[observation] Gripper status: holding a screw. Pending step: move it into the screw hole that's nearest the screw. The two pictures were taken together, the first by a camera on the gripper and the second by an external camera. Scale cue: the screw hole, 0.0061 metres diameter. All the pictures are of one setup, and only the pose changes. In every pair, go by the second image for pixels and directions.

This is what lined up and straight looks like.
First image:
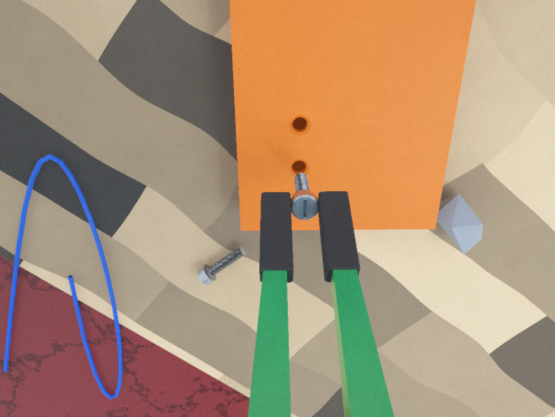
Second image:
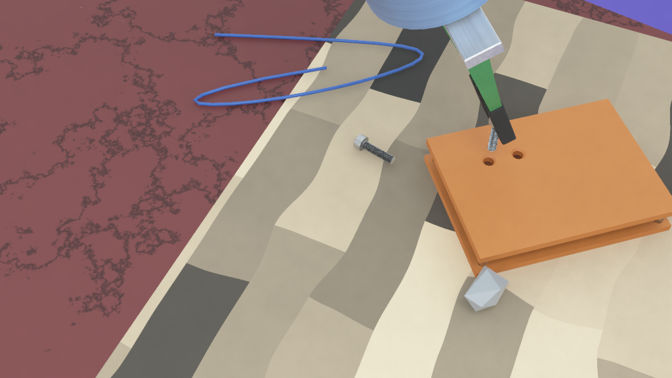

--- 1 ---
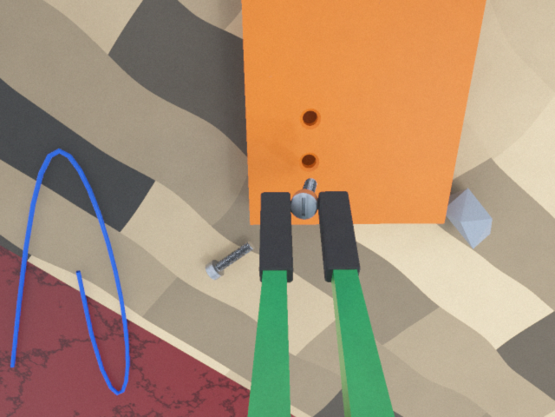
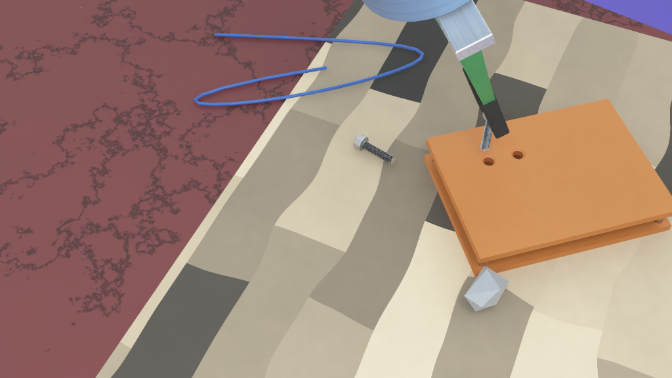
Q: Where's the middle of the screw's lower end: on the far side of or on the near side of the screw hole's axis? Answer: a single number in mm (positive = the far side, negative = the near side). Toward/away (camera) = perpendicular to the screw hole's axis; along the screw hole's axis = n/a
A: -2.1

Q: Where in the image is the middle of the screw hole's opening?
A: (488, 160)

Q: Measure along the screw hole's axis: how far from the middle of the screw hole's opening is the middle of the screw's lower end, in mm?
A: 12.5 mm

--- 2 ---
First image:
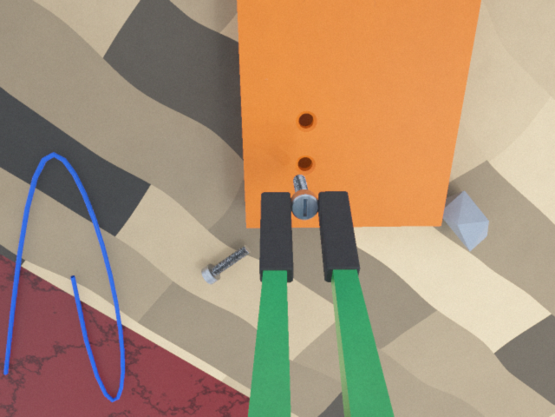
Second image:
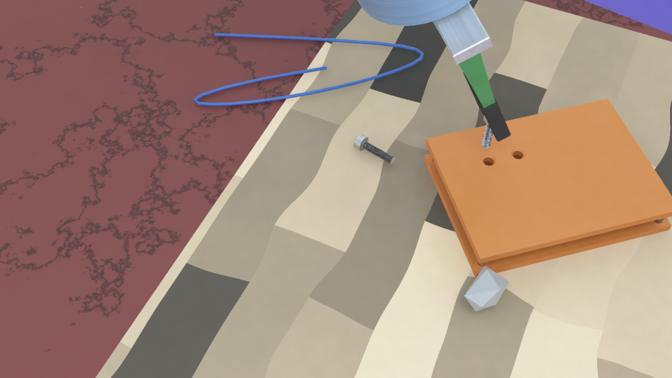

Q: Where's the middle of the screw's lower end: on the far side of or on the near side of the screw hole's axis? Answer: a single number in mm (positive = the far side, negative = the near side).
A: 1.5

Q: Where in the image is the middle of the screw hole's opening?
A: (488, 160)

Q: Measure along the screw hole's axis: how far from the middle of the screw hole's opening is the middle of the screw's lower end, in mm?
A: 10.9 mm

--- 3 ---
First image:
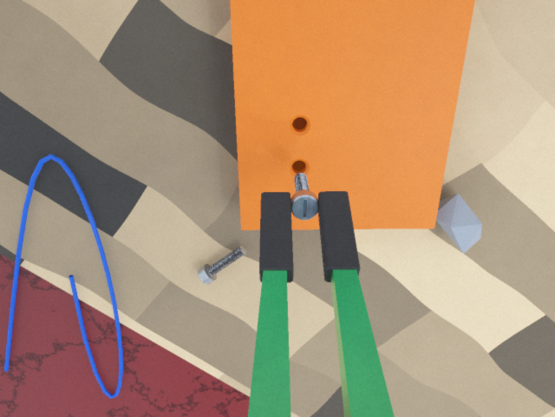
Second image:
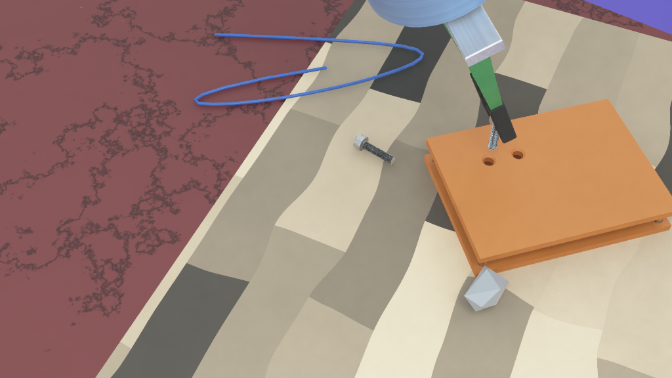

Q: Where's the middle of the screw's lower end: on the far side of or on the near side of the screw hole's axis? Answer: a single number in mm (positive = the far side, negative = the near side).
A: 0.3

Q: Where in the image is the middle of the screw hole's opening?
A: (488, 160)

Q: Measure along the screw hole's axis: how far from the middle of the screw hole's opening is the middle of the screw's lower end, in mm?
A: 11.7 mm
